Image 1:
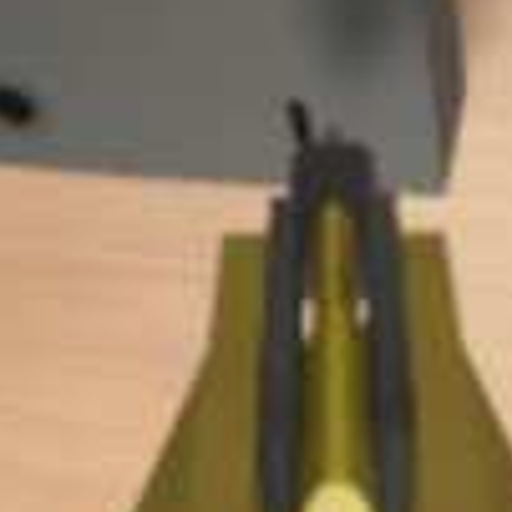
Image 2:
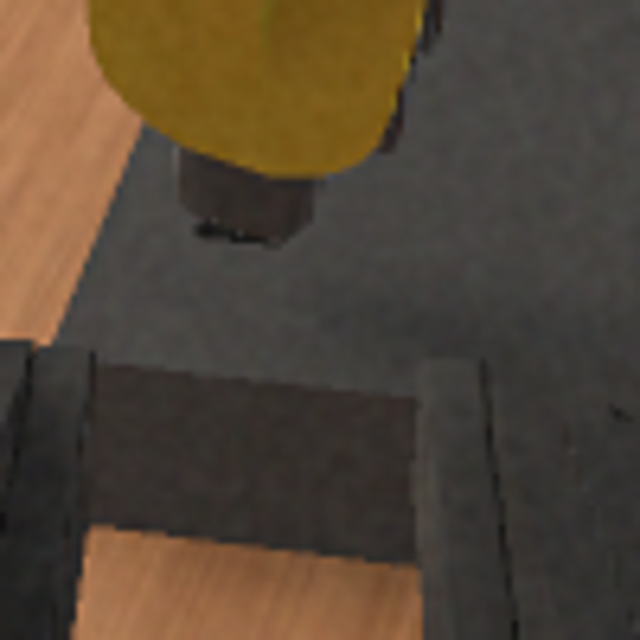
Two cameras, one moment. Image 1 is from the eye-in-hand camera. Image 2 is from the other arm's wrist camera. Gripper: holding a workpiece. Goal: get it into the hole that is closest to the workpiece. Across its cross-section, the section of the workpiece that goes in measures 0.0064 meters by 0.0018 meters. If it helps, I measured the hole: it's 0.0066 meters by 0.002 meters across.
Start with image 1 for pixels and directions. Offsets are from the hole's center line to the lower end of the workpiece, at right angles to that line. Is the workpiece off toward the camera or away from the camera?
toward the camera
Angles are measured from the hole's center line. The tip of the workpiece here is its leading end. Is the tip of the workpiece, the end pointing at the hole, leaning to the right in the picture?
No
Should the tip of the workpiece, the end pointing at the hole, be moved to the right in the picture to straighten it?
Yes
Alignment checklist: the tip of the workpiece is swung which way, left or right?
left
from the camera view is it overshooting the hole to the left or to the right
to the right
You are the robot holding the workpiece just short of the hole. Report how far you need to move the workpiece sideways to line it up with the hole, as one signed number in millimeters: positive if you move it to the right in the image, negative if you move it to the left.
-3.7 mm
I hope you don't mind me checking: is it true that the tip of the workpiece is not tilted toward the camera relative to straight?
Yes
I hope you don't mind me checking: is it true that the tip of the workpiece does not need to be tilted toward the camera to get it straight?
No
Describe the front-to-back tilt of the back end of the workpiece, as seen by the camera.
Leaning toward the camera
